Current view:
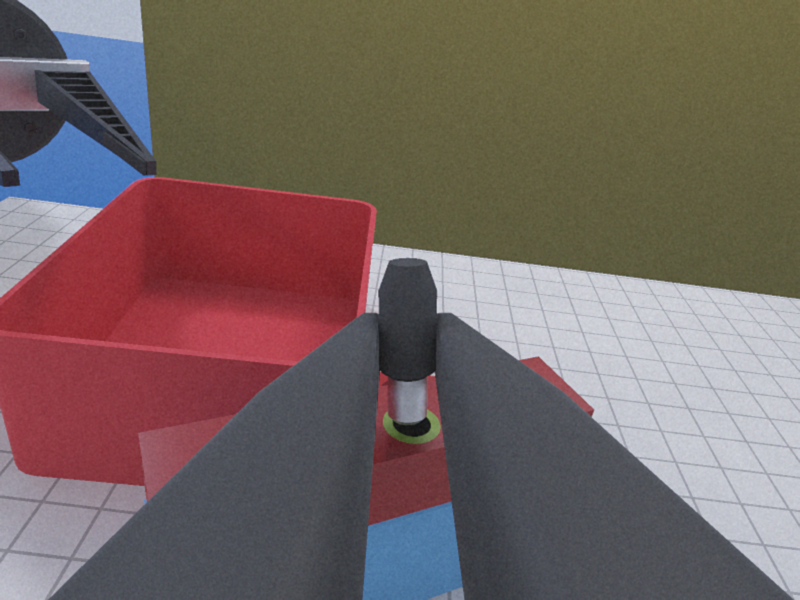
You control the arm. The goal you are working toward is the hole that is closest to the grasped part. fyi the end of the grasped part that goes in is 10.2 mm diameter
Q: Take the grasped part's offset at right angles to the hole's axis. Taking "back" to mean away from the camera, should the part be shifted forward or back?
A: back

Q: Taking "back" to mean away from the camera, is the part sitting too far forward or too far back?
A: too far forward

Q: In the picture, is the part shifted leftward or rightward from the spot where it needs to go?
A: It's shifted leftward.

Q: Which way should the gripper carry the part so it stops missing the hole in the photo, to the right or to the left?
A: It should carry it to the right.

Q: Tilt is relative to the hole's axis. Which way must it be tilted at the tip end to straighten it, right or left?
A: left

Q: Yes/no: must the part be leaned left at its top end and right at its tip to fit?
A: no

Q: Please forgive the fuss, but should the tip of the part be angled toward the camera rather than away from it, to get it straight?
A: No

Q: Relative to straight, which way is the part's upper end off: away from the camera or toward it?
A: Its upper end is off away from the camera.
